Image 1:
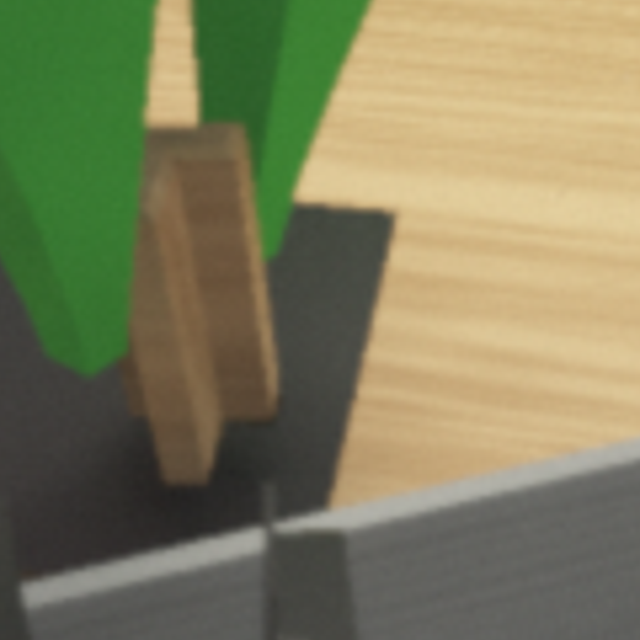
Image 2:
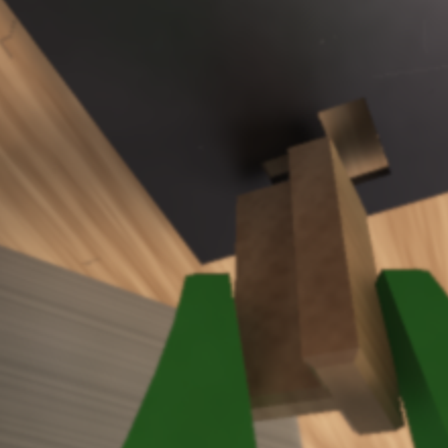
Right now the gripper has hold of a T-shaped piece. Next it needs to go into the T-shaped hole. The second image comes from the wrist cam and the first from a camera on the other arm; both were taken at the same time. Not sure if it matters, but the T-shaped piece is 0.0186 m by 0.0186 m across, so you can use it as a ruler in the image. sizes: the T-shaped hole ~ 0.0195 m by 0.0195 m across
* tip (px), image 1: (199, 437)
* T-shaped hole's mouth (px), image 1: (199, 429)
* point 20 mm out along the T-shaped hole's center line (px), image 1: (194, 299)
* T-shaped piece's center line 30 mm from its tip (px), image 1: (160, 239)
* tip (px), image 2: (293, 187)
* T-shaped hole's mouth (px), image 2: (321, 156)
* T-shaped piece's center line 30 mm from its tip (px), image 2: (304, 342)
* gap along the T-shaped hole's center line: 3.4 mm
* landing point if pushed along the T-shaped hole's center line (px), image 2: (290, 172)
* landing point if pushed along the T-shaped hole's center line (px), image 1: (199, 458)
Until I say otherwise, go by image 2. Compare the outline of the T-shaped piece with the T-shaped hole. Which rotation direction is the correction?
Clockwise
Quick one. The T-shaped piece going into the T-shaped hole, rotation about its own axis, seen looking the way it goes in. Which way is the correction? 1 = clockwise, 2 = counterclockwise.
1
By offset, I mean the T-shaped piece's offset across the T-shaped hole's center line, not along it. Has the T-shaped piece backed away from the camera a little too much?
Yes
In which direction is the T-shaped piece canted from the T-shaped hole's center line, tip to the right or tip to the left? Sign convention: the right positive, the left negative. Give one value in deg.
6.2
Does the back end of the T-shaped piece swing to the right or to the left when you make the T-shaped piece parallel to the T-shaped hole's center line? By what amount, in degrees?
right, 6.2 deg
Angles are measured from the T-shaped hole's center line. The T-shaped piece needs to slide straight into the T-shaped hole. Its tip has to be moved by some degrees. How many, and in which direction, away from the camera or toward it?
4.9 degrees, toward the camera.
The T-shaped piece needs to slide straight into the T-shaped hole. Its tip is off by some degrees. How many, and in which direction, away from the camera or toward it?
4.9 degrees, away from the camera.
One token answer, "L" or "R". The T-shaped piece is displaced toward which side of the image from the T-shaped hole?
L
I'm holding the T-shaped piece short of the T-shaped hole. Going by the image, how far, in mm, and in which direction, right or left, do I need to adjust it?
5.7 mm, right
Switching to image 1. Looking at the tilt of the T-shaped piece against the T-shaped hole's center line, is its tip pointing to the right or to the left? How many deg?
right, 6.8 deg
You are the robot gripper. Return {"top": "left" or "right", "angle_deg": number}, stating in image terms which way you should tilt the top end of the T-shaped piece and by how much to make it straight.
{"top": "right", "angle_deg": 6.8}
